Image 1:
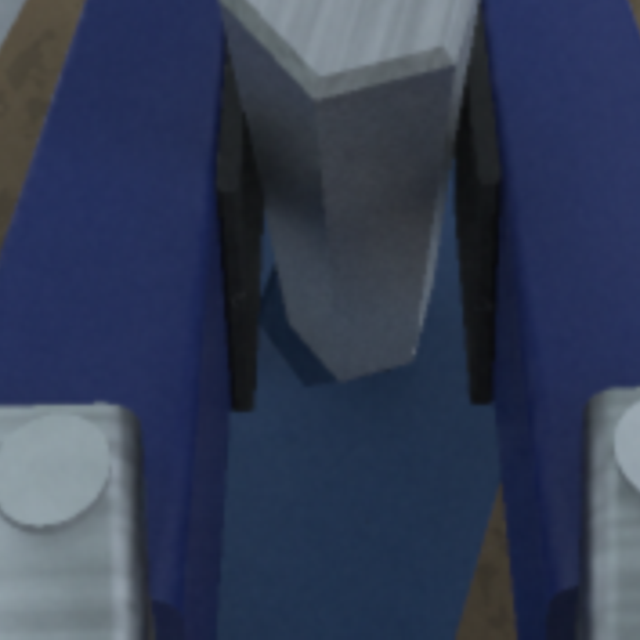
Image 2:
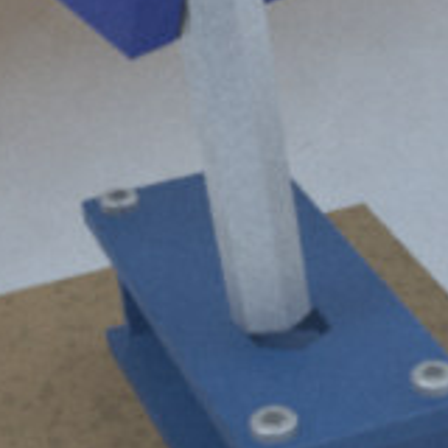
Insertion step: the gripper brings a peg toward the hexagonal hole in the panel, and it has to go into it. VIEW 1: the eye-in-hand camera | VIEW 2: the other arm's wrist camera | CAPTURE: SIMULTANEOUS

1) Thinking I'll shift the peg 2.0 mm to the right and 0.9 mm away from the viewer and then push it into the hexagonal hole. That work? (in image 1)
Not yet. That move goes the wrong way. Swing the peg's rear end 6° away from the viewer, pivoting on its bottom. Turn it 5° clockwise, as seen from its rear end. Move the peg 2.0 mm to the left and 0.9 mm away from the viewer. Then guide it straight in.
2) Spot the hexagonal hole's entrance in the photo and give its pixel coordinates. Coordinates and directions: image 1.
[336, 301]
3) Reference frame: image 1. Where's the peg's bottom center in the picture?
[361, 305]
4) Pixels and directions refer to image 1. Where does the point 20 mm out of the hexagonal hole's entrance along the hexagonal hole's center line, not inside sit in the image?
[333, 219]
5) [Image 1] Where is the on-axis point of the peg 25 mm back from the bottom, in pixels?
[360, 237]
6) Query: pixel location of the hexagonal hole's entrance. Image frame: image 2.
[286, 327]
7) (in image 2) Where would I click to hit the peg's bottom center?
[271, 318]
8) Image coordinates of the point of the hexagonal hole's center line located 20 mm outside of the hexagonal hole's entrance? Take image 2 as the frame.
[275, 203]
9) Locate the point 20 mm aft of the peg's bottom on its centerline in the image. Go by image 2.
[249, 189]
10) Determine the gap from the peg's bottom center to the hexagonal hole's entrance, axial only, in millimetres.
2.1
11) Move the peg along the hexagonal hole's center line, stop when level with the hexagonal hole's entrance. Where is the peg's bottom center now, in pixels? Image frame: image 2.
[272, 330]
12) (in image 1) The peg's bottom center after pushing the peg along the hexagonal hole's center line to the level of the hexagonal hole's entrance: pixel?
[361, 313]
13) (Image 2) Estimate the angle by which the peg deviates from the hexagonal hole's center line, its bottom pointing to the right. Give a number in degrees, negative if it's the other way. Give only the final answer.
+4
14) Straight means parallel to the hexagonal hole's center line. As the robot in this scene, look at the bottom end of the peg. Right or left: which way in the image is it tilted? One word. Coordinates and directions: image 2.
right
